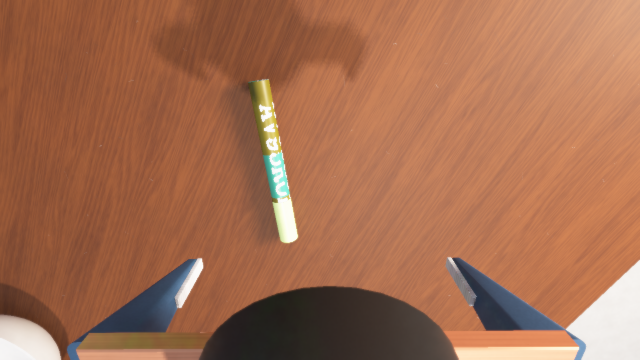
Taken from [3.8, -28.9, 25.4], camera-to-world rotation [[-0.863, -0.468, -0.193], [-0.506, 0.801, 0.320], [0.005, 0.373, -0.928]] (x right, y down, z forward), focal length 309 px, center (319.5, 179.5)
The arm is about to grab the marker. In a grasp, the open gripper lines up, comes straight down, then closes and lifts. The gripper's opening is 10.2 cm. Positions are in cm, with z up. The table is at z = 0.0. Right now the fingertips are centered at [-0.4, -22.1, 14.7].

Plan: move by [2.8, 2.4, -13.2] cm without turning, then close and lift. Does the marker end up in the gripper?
No.

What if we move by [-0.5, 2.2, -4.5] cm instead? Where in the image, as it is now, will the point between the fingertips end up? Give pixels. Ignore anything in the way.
[310, 244]

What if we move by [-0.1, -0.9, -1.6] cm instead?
[335, 226]
